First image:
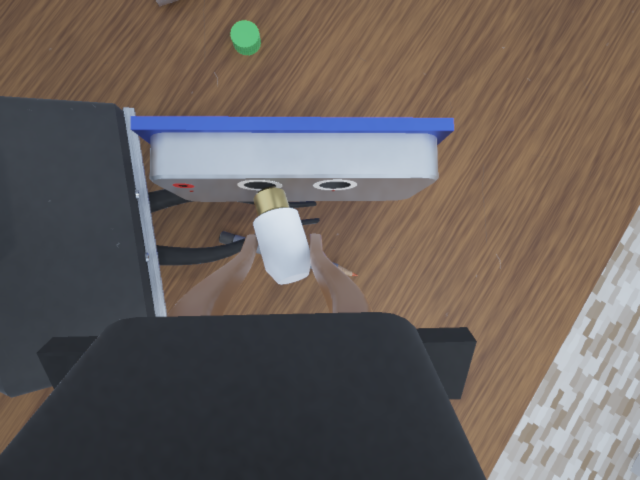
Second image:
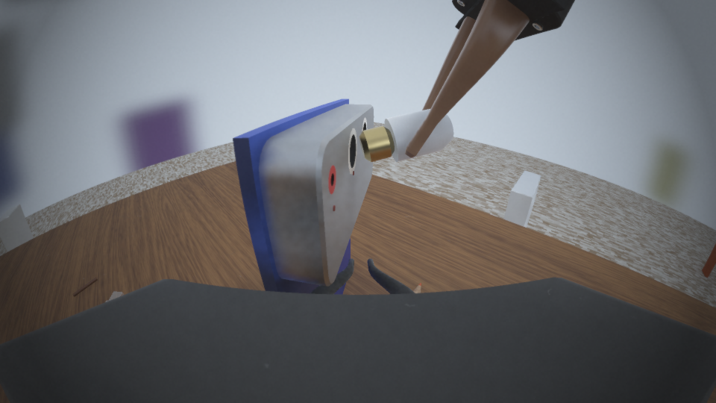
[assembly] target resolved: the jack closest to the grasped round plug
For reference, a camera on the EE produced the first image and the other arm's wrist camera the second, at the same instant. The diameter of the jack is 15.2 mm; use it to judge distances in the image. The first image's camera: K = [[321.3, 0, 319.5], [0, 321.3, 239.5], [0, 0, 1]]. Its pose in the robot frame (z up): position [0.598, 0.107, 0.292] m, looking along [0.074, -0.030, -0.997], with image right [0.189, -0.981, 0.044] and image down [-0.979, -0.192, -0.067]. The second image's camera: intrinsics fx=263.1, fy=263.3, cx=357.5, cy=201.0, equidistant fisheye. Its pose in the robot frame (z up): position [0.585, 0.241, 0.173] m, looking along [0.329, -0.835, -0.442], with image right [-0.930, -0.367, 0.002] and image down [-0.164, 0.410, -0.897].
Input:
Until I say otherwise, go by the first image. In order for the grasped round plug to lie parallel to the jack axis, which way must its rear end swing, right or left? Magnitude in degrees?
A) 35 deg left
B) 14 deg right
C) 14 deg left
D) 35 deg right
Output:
C
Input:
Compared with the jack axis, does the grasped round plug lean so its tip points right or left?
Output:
left
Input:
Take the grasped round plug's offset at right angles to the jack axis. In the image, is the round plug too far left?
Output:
No
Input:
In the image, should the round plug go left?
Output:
Yes
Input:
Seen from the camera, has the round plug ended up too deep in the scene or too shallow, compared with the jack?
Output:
Too shallow
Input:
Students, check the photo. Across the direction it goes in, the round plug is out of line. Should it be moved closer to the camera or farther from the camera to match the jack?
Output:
Farther
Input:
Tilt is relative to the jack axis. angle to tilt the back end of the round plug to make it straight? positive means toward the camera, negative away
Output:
-16°
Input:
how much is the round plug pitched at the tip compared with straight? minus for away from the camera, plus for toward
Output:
-16°
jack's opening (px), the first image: (260, 185)
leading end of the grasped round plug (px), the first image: (268, 192)
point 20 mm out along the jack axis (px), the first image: (260, 227)
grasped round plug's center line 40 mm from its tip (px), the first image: (291, 272)
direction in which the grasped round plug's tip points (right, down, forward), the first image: [-0.30, -0.91, 0.28]
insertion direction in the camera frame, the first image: [-0.01, -1.00, 0.07]
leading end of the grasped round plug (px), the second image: (361, 147)
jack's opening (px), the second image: (352, 151)
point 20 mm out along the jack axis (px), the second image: (397, 153)
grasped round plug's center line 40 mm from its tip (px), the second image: (442, 128)
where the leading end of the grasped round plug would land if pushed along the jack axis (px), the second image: (354, 147)
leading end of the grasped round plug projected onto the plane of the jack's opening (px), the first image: (267, 185)
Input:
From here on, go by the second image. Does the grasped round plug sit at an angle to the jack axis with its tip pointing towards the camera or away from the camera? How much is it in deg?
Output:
towards, 13 deg
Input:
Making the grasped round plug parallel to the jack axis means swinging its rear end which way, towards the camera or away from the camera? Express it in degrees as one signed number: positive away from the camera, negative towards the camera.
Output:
-13
